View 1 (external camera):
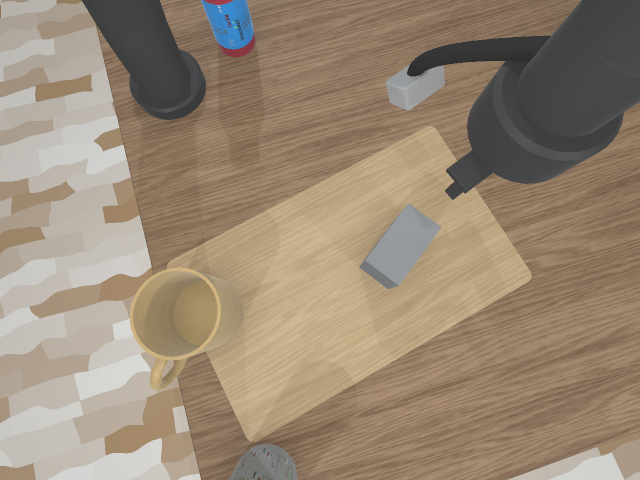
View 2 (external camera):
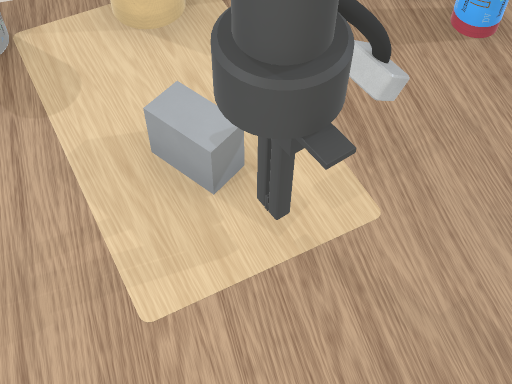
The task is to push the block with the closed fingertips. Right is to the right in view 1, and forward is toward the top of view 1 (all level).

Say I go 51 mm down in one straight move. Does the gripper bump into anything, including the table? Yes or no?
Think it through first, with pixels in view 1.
Path of the gripper's tip: (457, 188) to (442, 202)
Height above the table: 30 mm to -21 mm
After 31 mm, a finger hits the table at (444, 192).
Answer: Yes
